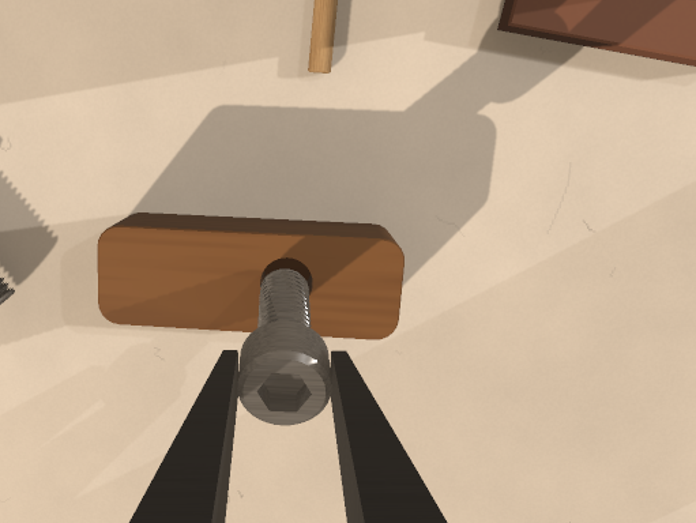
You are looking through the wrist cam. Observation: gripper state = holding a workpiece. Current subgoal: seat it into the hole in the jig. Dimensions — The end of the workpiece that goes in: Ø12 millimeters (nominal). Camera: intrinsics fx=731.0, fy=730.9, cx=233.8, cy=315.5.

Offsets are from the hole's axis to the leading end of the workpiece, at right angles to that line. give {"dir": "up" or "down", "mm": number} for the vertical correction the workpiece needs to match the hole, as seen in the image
{"dir": "up", "mm": 1}

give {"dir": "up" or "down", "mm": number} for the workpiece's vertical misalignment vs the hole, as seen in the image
{"dir": "down", "mm": 1}

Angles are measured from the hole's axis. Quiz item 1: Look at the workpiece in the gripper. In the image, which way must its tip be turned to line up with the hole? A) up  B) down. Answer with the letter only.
B
